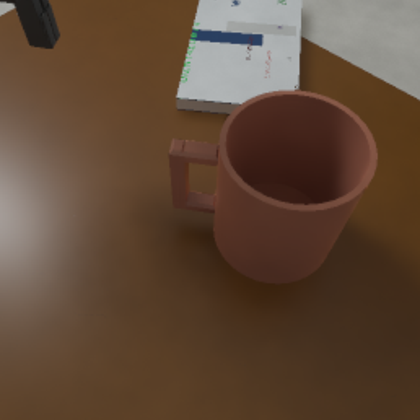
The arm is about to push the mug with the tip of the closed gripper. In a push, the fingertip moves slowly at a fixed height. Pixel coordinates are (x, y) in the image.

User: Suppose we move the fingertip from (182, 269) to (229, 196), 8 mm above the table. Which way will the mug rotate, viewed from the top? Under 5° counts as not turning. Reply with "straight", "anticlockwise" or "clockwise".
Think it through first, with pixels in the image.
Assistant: In the image, it goes mostly up.
The center of mass is at (271, 198). Projected to the push's height, it's at (264, 222).
The push's line passes left of the center of mass.
Pushing up, left of the center of mass, turns it clockwise.
Answer: clockwise
